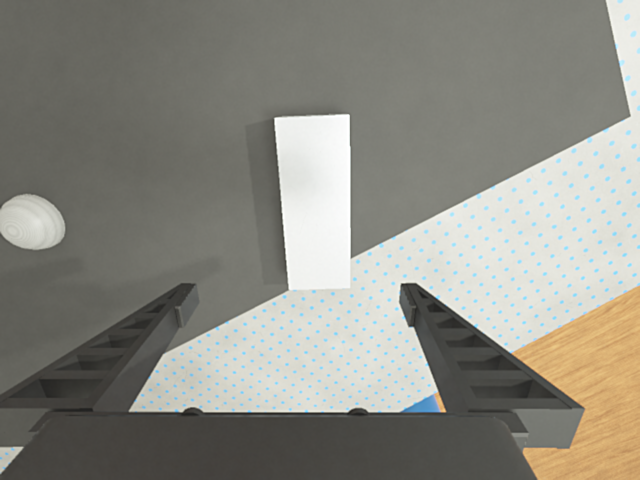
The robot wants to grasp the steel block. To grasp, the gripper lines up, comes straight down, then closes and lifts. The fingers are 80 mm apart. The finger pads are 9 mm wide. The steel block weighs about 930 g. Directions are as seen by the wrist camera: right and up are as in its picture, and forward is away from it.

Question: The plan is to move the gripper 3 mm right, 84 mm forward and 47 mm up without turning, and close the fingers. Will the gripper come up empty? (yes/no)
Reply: no
